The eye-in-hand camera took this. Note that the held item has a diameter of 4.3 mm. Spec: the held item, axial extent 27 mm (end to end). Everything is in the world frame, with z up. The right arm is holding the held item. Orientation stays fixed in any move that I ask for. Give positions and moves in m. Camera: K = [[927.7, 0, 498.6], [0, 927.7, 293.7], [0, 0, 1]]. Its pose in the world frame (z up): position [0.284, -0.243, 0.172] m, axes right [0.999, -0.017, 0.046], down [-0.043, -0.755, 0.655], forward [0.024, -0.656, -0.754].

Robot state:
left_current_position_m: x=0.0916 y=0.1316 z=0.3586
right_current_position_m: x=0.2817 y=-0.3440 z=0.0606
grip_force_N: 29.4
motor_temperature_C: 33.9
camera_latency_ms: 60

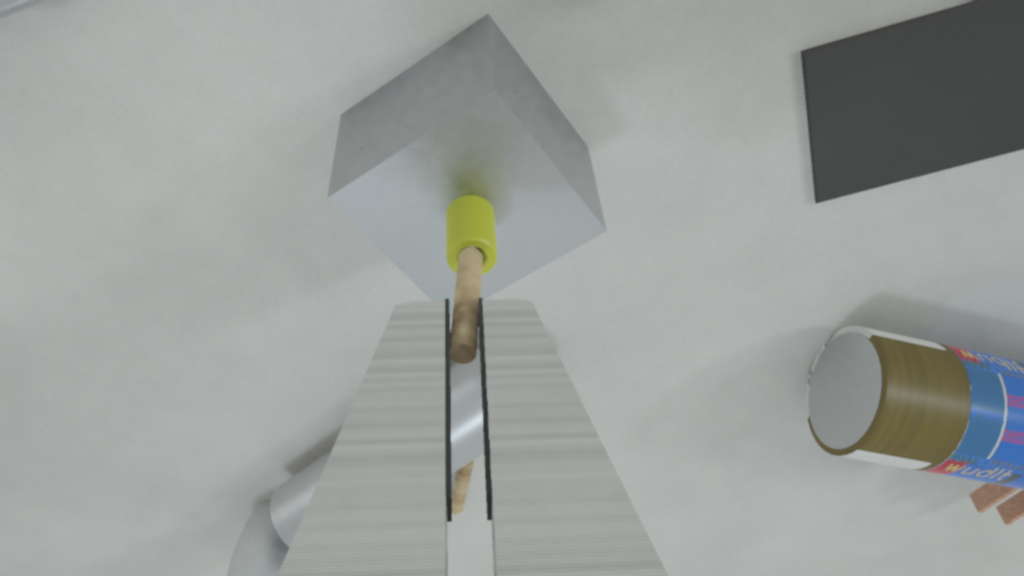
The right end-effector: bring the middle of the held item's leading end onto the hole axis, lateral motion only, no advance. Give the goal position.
x=0.2817 y=-0.3464 z=0.0606
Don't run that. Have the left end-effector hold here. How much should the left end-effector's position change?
x=0.0000 y=0.0000 z=0.0000
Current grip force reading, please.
29.4 N
